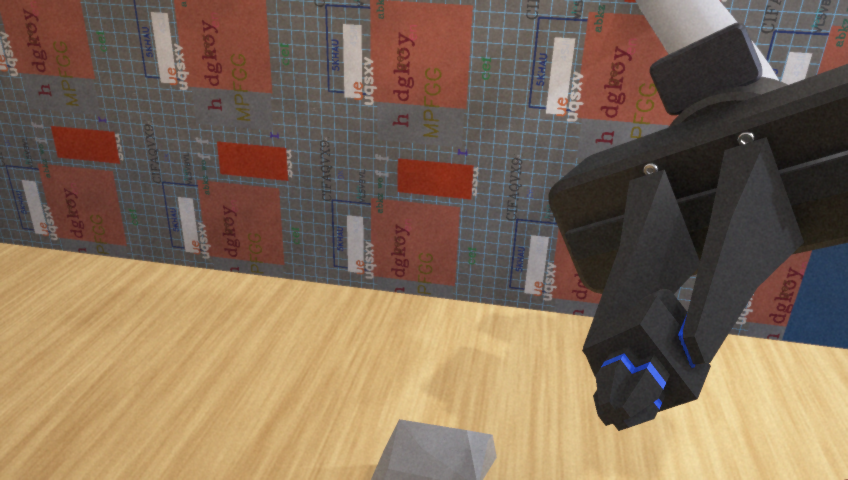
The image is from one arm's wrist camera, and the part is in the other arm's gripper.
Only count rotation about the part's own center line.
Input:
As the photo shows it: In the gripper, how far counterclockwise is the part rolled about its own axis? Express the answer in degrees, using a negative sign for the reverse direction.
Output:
16
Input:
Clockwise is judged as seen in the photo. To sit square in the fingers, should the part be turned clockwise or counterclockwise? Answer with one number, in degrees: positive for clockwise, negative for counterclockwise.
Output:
16
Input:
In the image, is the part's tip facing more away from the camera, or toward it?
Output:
toward
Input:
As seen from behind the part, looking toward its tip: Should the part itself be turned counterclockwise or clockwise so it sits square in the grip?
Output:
counterclockwise
